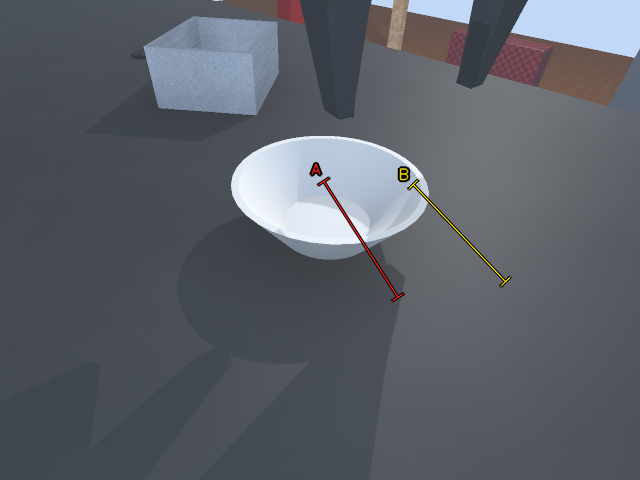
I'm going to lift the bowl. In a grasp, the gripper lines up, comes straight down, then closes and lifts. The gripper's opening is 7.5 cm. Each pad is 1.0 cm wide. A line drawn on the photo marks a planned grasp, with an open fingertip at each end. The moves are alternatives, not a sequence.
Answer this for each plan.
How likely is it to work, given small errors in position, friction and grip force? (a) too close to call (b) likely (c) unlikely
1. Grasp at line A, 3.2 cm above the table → c
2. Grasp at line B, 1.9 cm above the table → c
